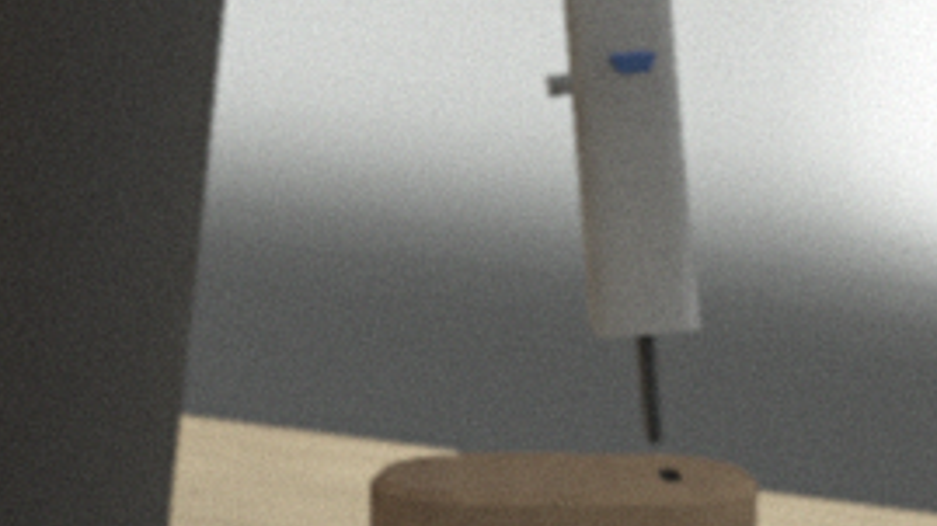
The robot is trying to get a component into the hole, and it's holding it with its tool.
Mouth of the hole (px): (670, 475)
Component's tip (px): (653, 437)
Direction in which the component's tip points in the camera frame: [0.09, 1.00, 0.03]
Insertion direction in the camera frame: [0.00, 1.00, 0.04]
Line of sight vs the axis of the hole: 78.7 degrees
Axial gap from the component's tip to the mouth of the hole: 1.8 mm
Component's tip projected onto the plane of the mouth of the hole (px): (653, 466)
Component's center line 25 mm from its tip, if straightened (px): (656, 31)
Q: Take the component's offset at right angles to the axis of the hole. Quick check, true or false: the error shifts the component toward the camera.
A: False
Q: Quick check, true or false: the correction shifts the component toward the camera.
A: True
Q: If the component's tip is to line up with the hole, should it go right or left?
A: Right
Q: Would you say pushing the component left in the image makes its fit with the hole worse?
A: Yes
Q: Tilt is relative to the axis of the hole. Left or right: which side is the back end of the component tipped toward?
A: Left
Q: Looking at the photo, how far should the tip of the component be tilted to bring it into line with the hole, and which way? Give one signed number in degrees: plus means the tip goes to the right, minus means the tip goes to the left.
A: -5.2°
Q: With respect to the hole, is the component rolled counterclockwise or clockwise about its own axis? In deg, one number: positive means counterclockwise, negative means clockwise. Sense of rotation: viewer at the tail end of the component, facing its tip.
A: 0.0
